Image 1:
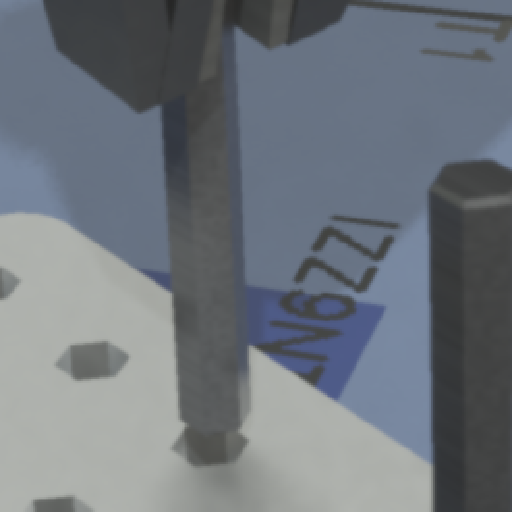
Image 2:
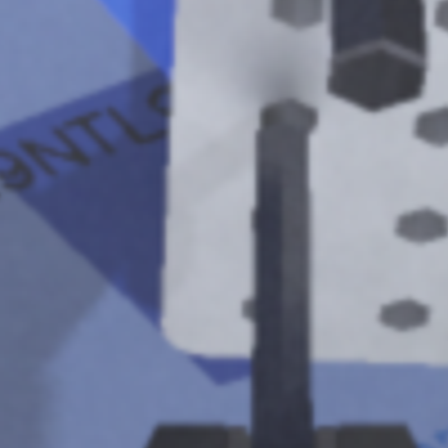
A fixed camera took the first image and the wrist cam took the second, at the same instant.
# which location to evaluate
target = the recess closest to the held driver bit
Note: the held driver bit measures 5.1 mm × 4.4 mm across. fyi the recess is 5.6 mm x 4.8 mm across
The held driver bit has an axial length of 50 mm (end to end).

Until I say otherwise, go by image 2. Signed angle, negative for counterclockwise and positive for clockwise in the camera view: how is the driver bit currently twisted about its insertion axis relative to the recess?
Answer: -4°
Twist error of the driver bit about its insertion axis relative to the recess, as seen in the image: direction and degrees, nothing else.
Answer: counterclockwise 4°
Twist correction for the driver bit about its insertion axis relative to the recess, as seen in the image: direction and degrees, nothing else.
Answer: clockwise 4°
